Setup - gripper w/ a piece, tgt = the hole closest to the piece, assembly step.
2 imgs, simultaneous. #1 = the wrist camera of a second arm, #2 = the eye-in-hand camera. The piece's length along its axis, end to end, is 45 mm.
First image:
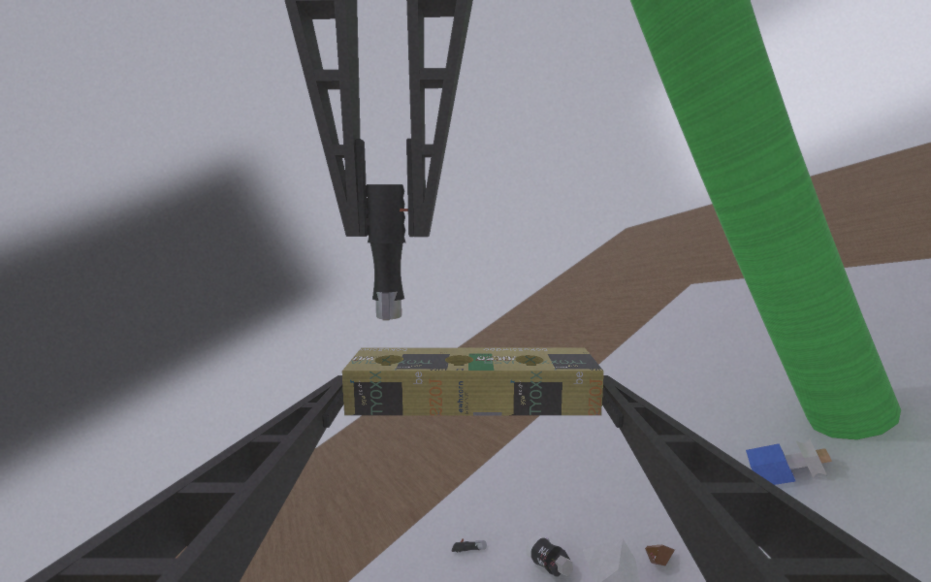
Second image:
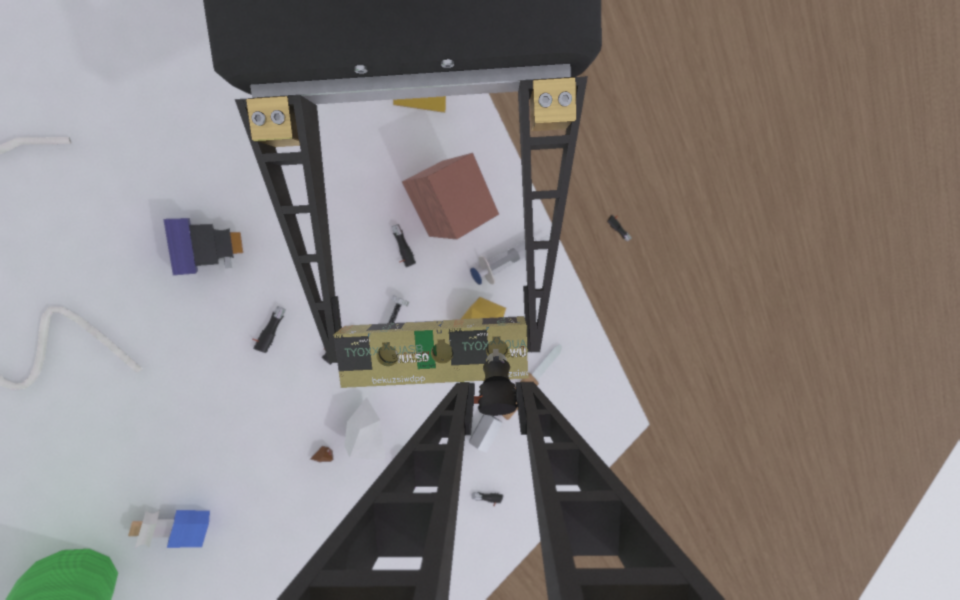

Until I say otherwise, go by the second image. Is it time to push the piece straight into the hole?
Yes. It's lined up and straight, so guide it straight in.
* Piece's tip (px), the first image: [389, 316]
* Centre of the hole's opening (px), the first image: [389, 359]
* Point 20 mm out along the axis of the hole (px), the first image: [387, 304]
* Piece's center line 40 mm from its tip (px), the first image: [385, 200]
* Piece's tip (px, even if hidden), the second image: [496, 362]
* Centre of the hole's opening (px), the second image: [497, 350]
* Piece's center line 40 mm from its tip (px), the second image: [497, 402]
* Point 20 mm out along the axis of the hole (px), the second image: [497, 365]
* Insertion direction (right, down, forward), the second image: [0.01, -0.21, 0.98]
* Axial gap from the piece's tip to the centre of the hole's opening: 15.7 mm
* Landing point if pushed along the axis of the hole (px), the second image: [496, 350]
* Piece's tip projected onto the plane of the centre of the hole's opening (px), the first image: [390, 359]
